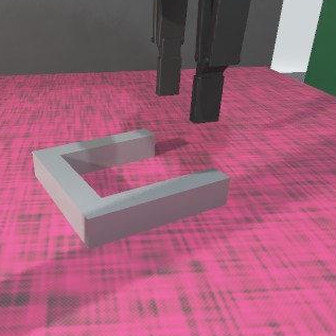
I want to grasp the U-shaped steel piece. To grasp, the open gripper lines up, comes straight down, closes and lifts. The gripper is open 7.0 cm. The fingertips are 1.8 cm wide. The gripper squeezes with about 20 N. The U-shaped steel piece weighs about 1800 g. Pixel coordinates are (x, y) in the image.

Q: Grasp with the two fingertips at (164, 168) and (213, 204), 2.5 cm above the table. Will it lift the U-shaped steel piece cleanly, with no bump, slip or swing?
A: No.
